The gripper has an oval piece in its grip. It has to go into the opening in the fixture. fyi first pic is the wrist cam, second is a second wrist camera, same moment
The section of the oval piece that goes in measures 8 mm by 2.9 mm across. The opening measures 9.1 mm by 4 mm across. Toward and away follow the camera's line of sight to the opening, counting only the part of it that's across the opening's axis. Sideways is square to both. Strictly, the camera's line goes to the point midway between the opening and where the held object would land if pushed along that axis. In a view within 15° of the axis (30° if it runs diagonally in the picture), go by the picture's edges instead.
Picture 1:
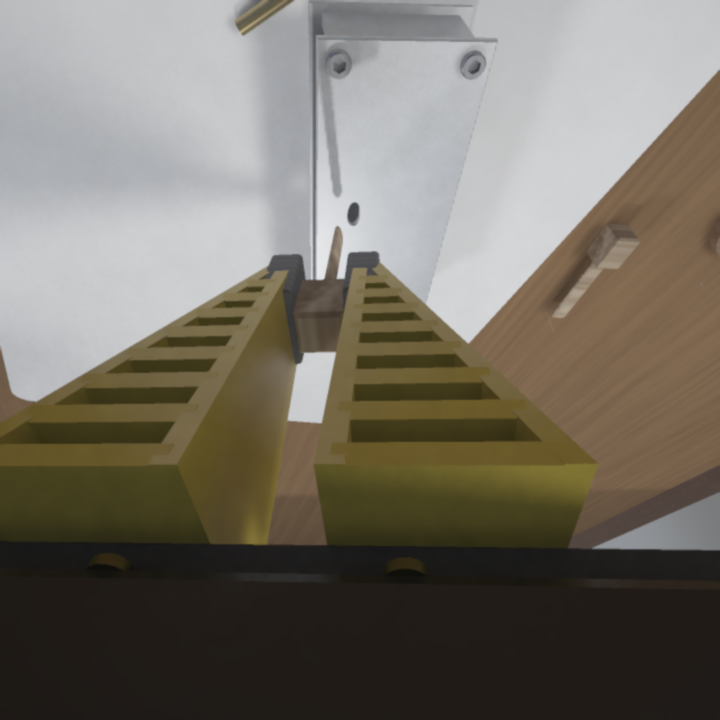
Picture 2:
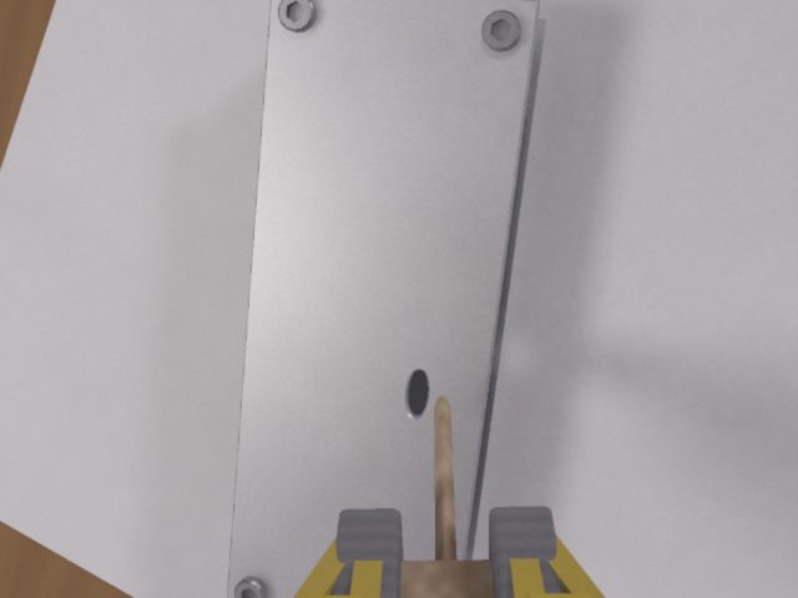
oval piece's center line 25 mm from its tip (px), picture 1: (331, 273)
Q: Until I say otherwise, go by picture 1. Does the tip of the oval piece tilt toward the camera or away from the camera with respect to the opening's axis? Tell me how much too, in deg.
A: away, 19 degrees
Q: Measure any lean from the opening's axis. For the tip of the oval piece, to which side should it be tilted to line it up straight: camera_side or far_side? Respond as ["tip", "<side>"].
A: ["tip", "camera_side"]
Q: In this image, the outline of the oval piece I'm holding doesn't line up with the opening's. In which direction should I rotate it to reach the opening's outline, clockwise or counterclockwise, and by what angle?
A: Clockwise, 7°.
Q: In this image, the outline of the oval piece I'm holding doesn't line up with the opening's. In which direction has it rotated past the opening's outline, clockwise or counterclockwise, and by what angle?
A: Counterclockwise, 7°.
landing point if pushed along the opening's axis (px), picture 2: (451, 395)
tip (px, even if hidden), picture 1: (338, 237)
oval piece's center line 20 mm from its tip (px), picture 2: (444, 492)
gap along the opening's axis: 10 mm
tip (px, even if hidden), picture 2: (442, 413)
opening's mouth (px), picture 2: (417, 394)
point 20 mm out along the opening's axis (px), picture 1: (362, 255)
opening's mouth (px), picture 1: (353, 214)
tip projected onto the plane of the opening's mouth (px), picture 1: (334, 216)
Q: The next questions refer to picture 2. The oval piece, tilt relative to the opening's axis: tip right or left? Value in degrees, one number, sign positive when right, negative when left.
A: -17
